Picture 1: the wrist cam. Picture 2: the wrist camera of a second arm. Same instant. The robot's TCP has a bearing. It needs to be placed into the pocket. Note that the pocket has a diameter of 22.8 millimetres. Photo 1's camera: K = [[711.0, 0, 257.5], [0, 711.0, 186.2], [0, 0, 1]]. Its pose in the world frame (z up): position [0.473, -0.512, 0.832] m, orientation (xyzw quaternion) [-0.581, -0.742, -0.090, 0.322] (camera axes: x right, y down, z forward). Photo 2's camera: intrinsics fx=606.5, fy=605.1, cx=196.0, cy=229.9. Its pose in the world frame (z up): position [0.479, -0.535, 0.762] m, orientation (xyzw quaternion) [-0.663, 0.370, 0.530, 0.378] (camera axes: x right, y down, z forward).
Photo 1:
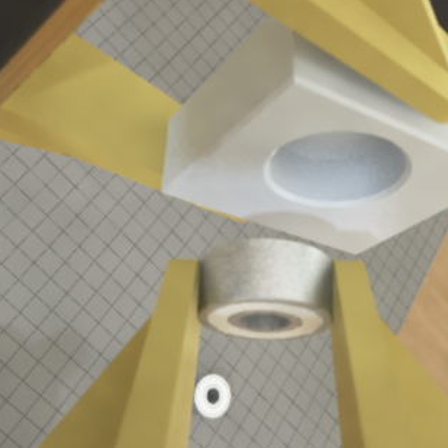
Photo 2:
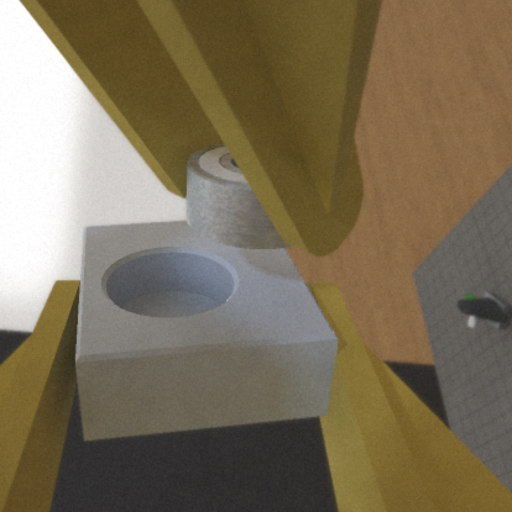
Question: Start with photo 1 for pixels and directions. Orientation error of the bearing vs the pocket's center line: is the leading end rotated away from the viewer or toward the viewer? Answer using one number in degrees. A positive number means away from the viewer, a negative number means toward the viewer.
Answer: -1

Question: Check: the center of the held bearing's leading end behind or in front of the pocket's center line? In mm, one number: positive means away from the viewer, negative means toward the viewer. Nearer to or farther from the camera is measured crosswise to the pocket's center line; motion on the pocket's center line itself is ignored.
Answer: +7.7

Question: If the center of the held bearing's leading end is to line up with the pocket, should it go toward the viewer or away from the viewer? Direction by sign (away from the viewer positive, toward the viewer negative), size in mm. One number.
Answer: -7.7

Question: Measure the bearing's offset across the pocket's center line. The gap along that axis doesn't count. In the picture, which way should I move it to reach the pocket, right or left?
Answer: right

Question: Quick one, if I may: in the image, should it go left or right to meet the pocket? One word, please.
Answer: right

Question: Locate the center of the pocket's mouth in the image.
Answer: (337, 172)

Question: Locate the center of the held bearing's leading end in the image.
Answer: (266, 265)

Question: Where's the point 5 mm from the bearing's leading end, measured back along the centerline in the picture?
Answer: (265, 294)

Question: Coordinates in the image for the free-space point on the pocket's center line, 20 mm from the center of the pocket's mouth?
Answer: (341, 285)

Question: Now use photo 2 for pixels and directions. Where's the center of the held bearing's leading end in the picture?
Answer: (252, 218)

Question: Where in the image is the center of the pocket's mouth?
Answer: (170, 278)

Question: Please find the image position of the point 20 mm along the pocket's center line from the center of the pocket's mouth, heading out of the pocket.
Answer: (167, 173)

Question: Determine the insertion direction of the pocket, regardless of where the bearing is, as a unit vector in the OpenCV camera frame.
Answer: [0.00, 0.90, 0.44]

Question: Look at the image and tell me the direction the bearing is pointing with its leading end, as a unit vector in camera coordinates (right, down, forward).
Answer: [-0.03, 0.90, 0.44]

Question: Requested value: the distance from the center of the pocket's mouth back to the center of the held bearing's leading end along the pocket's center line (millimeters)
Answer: 13.2 mm

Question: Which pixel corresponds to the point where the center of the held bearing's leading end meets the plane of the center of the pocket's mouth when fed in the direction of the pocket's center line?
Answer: (249, 287)

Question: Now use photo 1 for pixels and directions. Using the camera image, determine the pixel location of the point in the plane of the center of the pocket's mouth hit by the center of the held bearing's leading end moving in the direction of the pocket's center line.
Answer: (267, 196)

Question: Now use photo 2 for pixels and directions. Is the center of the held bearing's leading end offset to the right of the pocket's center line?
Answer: Yes
